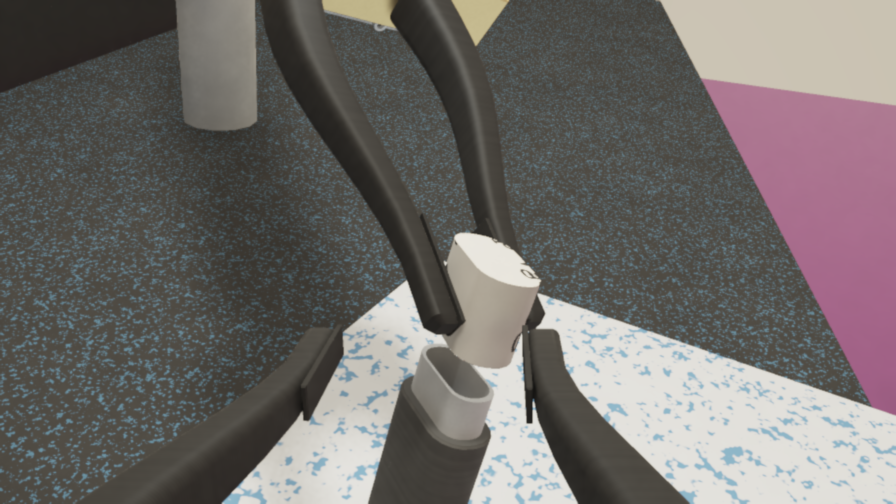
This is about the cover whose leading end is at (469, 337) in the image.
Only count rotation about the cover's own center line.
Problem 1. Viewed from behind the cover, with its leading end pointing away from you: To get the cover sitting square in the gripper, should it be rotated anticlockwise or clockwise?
anticlockwise
